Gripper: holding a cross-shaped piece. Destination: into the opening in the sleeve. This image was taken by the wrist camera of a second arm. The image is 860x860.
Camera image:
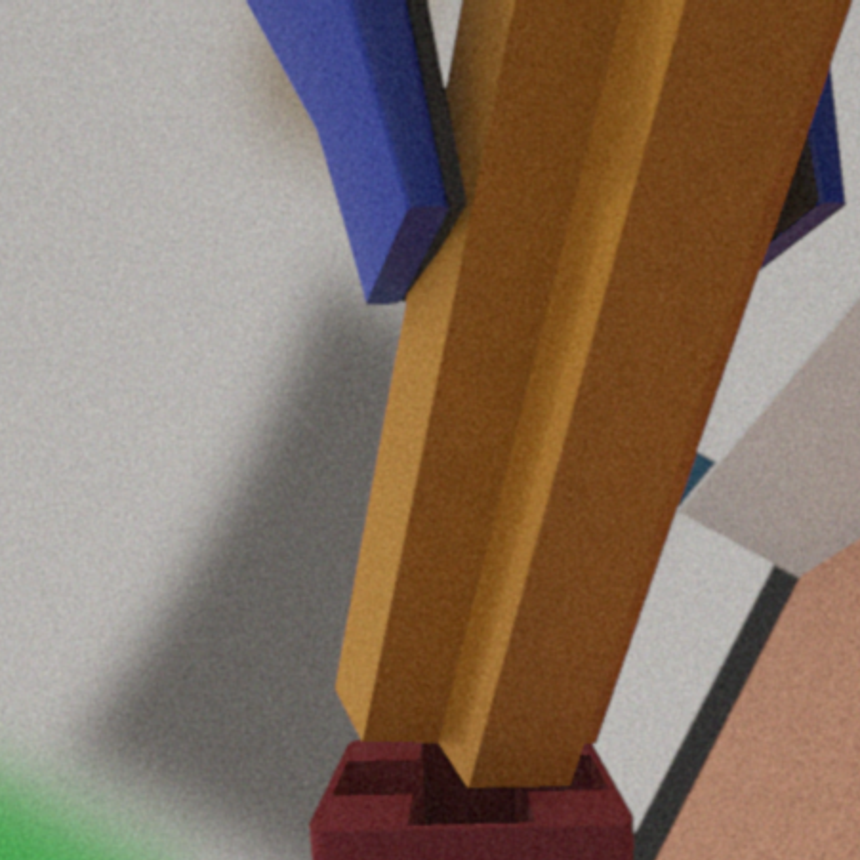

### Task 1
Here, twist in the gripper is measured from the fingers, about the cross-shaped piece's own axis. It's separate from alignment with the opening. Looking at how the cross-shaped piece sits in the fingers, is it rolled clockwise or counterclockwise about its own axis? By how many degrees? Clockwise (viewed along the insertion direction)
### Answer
clockwise, 1 degree
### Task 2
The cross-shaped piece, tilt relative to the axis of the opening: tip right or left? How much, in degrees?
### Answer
left, 15 degrees
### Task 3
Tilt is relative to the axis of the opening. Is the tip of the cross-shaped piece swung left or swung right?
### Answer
It's swung left.
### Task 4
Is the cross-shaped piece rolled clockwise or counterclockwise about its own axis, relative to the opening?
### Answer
counterclockwise
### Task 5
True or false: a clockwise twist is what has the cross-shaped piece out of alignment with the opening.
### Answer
False
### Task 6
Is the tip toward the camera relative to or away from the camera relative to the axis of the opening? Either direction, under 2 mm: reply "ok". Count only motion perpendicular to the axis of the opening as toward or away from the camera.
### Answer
away
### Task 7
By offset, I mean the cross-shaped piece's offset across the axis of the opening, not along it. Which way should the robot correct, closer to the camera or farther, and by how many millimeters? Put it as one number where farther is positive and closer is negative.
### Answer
-6 mm
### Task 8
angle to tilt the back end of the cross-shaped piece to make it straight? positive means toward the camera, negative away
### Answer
-12°
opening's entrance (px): [469, 774]
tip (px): [467, 716]
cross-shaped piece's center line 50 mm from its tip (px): [557, 375]
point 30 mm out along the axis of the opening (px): [464, 569]
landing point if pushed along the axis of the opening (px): [468, 761]
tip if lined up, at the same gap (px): [468, 727]
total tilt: 19 degrees
